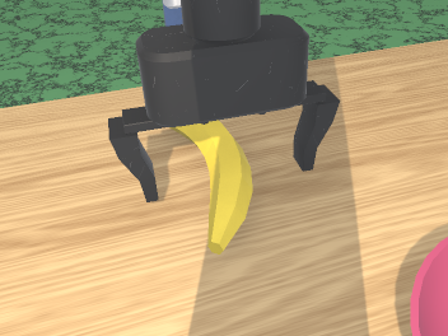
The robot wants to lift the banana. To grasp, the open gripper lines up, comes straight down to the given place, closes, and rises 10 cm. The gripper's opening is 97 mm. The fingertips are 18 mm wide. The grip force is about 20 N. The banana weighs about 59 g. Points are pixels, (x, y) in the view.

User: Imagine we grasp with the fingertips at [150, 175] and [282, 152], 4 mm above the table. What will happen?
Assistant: It's held firmly, and lifts cleanly.
